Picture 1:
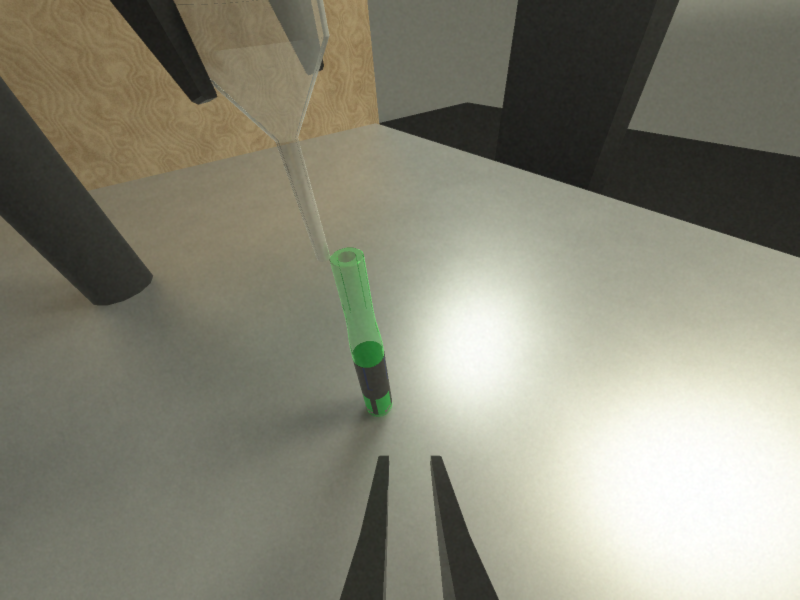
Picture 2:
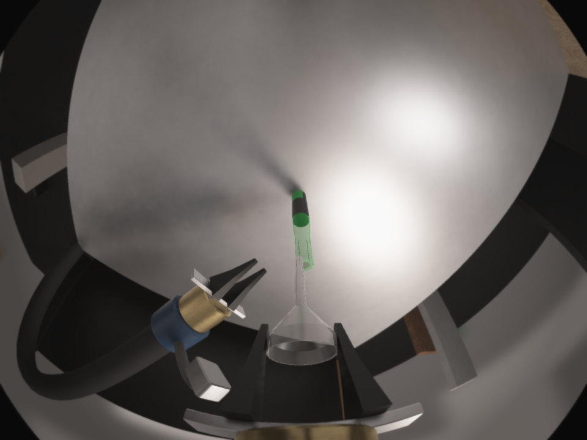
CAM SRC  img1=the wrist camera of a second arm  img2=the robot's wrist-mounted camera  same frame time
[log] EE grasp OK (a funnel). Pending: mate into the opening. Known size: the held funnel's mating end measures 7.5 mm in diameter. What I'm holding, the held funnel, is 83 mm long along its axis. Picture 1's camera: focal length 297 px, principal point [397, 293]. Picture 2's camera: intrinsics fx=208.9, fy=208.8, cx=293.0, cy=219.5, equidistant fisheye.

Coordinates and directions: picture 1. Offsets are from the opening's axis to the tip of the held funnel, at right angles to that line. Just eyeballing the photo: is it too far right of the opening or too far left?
It's too far left.

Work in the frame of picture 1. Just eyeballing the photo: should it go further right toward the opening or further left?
It should go further right.

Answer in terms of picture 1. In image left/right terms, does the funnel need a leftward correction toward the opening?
No
